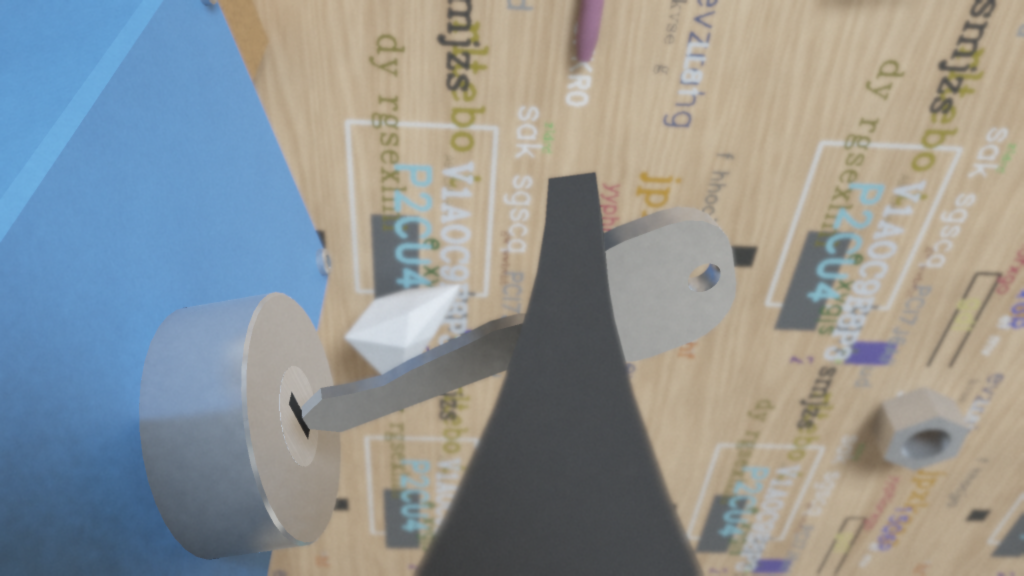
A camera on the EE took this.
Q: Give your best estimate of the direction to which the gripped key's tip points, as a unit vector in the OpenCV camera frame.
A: [-0.94, 0.35, -0.03]
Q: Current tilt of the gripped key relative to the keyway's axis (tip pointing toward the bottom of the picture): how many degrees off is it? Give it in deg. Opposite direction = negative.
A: +12
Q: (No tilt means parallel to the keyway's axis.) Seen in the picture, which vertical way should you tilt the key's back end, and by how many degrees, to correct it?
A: Down, 12°
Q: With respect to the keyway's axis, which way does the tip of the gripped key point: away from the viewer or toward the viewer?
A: toward
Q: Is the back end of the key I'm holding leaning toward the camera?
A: No.
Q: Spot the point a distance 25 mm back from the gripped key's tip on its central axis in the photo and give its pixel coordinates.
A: (511, 340)
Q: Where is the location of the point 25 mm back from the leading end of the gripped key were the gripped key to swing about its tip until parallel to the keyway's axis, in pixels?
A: (521, 384)
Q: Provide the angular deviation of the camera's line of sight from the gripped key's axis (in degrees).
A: 76
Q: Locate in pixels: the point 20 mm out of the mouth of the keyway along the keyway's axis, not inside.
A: (456, 391)
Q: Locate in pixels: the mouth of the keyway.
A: (299, 415)
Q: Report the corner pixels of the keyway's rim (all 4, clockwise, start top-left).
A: (291, 390), (310, 426), (307, 440), (288, 404)
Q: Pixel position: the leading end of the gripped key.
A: (305, 417)
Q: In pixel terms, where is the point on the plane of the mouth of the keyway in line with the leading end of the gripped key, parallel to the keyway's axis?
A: (272, 423)
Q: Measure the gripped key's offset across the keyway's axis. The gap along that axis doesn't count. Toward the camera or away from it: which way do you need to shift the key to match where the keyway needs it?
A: Away
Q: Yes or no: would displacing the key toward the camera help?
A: No
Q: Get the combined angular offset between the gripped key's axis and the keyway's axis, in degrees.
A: 13
